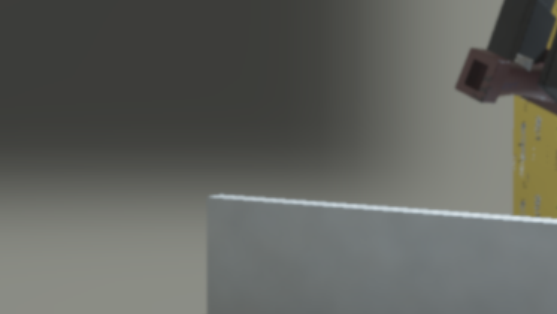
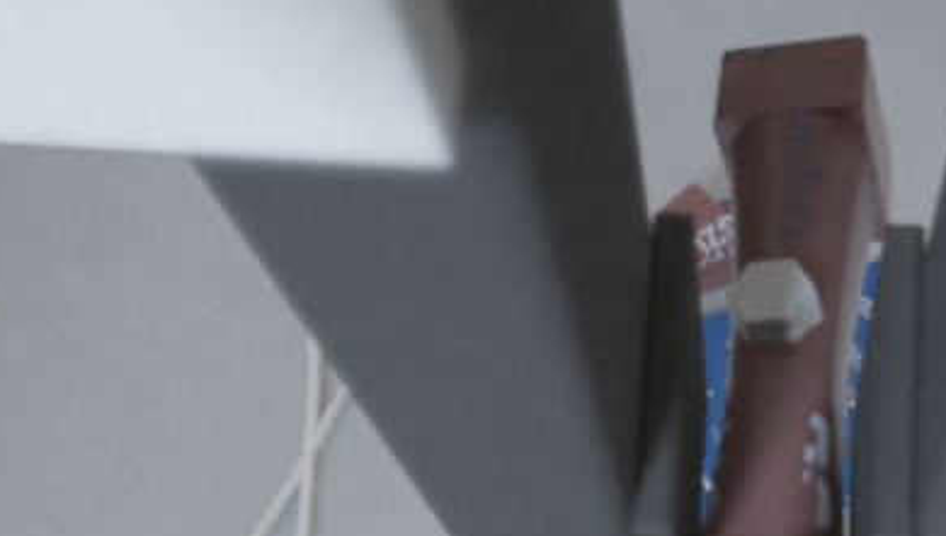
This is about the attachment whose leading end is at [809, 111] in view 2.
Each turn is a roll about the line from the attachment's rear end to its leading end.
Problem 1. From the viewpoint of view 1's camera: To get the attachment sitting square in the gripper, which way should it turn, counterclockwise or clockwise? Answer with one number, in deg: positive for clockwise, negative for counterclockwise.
-13.6

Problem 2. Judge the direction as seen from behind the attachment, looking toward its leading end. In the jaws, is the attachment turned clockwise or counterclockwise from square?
counterclockwise

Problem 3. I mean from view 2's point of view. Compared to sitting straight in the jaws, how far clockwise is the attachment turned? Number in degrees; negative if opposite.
-13.6

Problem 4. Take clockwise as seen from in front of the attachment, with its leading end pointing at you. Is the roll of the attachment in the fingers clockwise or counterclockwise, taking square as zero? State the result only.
clockwise
